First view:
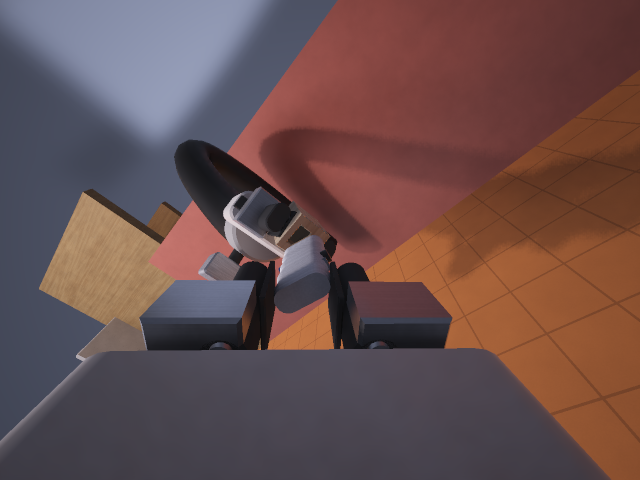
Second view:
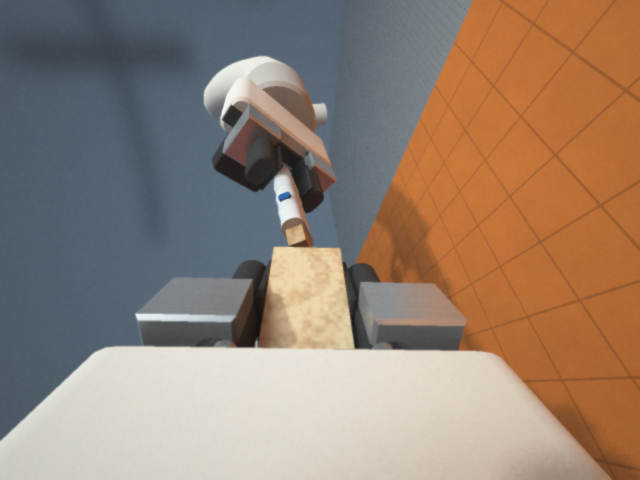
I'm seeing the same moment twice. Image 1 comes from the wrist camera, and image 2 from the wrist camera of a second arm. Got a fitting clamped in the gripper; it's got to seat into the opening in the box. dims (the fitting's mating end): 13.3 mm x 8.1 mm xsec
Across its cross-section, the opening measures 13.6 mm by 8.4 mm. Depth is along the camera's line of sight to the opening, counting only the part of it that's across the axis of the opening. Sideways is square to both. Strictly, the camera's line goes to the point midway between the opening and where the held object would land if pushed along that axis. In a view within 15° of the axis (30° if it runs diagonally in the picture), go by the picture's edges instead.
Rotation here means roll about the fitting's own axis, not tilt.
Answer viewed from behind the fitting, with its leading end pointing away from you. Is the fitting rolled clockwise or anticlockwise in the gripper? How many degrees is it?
30.8° anticlockwise
